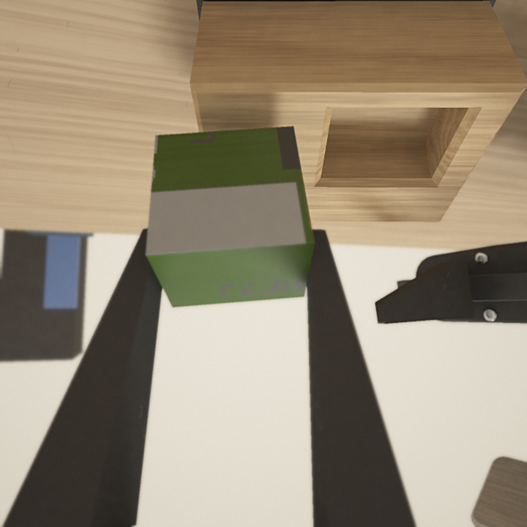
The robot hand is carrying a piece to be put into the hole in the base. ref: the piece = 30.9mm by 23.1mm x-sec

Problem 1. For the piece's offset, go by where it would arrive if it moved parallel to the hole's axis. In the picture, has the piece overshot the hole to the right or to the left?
It has overshot to the left.
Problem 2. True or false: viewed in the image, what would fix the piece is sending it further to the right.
True
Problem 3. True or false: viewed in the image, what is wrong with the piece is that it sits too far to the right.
False
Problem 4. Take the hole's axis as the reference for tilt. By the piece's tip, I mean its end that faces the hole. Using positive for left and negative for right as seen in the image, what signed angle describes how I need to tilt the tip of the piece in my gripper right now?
-6°
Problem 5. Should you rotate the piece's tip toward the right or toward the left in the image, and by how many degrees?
Toward the right, 6°
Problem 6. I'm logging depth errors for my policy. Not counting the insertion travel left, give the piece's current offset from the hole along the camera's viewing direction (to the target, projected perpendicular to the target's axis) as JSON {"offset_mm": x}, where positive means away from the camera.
{"offset_mm": -12}
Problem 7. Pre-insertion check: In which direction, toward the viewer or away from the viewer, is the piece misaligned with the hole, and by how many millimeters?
Toward the viewer, 12 mm
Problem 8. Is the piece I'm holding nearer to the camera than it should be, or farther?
It's nearer than it should be.
